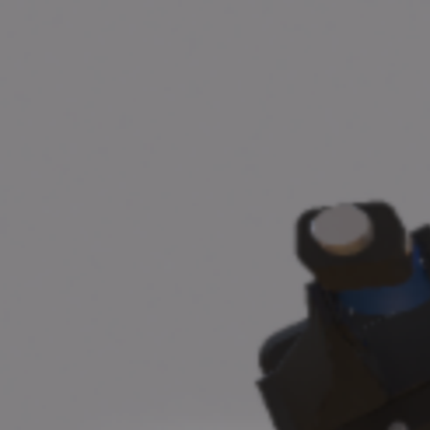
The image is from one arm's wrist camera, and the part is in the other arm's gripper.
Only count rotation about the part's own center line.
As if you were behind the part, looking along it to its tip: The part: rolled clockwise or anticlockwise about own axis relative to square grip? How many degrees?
Anticlockwise, 22.0°
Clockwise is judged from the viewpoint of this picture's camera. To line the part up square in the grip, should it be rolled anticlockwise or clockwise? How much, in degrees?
Anticlockwise, 22.0°
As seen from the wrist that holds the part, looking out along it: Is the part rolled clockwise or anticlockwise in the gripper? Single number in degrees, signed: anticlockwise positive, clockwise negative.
22.0
